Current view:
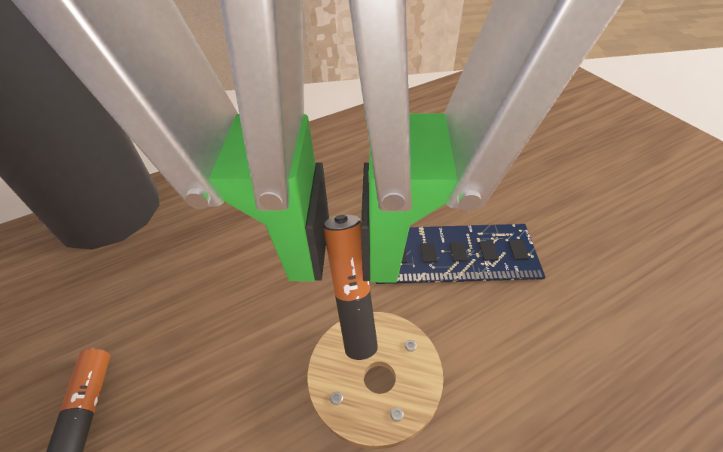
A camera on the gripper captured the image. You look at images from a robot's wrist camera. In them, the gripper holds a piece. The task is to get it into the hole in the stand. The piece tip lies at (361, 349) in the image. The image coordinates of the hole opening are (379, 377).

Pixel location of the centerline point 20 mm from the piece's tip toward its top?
(353, 295)
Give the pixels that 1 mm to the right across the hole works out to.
2.8
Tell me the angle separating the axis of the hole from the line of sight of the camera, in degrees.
21
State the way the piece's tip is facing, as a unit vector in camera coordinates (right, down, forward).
[0.13, 0.91, 0.39]
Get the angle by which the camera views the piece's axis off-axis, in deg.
51
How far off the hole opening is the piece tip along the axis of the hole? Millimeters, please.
22.0 mm
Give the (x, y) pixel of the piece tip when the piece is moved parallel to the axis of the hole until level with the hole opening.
(362, 376)
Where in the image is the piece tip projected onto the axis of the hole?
(380, 350)
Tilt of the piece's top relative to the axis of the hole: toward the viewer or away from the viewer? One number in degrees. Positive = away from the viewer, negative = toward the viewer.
25
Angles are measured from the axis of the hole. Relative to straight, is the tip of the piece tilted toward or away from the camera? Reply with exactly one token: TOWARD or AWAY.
TOWARD
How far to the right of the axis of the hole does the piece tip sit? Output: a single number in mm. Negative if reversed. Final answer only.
-5.9
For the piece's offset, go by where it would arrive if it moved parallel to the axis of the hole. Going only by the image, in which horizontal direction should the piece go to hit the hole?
Rightward
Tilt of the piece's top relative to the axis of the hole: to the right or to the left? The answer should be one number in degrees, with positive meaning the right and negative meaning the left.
-6
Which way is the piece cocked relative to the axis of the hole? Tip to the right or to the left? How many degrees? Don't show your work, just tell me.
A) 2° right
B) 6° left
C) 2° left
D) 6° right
D
